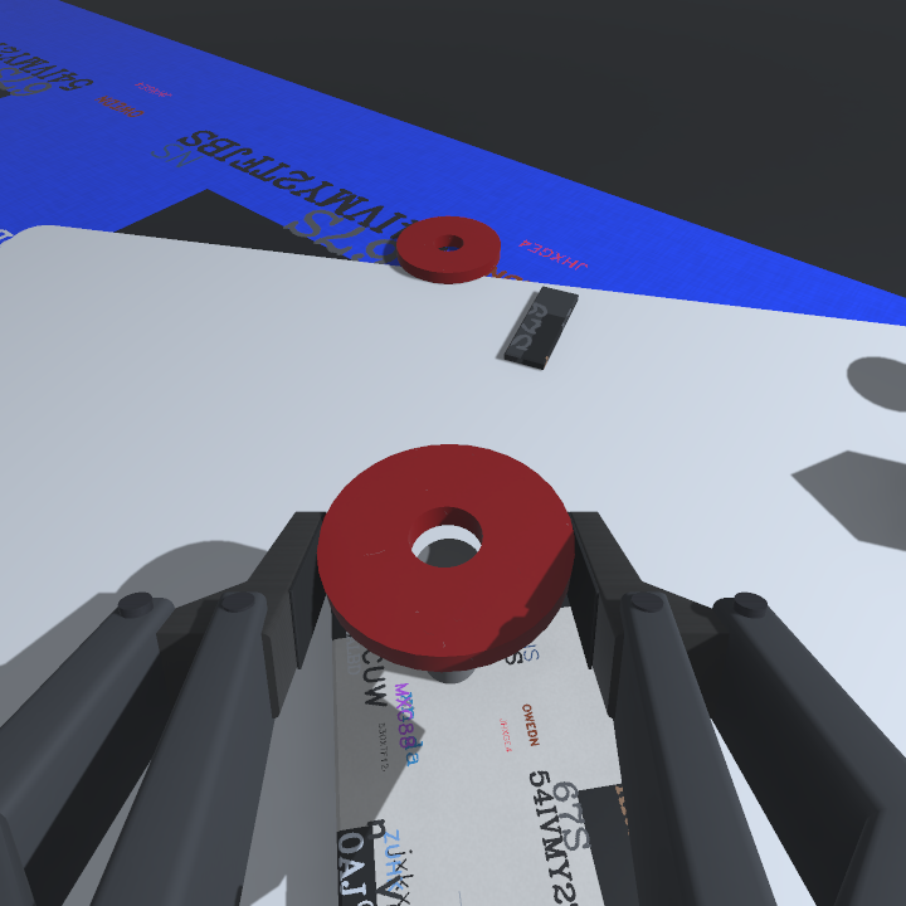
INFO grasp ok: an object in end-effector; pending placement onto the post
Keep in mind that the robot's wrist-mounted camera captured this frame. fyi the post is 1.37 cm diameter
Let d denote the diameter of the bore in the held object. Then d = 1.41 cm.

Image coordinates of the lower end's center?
(446, 554)
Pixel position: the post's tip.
(449, 567)
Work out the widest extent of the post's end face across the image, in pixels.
69 px
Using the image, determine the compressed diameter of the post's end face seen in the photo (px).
60 px
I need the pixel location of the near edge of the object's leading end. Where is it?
(448, 672)
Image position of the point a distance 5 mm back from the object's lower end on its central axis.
(445, 539)
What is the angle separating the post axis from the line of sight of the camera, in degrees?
31 deg
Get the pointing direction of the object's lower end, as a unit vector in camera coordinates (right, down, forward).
[0.03, 0.68, 0.73]
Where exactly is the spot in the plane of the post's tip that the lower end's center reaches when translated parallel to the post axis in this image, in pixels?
(447, 563)
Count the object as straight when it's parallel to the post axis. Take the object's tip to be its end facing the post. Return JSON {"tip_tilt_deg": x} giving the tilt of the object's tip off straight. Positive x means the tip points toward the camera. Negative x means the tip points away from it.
{"tip_tilt_deg": 3}
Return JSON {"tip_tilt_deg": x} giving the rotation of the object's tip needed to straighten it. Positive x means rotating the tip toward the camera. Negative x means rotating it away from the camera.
{"tip_tilt_deg": -3}
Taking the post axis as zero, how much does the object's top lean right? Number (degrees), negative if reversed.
-1
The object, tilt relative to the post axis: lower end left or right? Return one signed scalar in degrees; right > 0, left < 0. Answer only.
1
